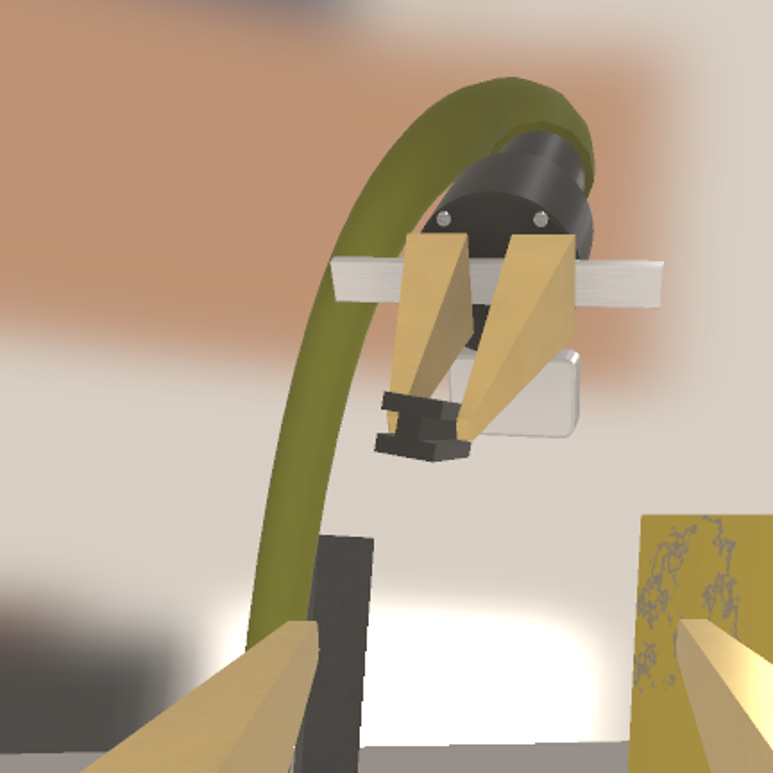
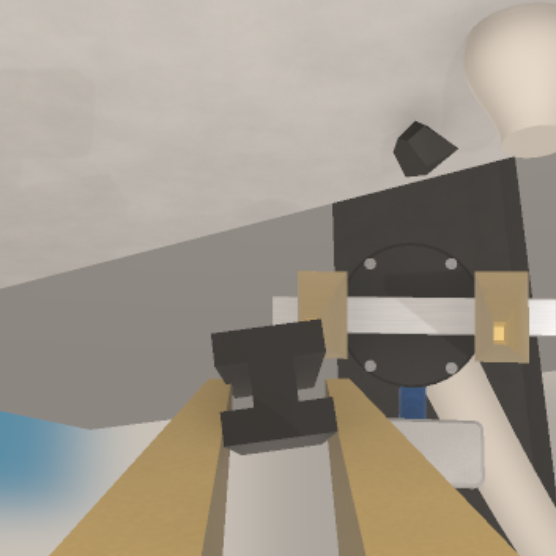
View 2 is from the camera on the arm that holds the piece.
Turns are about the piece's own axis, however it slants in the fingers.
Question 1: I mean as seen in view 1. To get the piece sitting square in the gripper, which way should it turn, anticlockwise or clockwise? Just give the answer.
anticlockwise

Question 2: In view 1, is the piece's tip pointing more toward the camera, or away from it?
toward
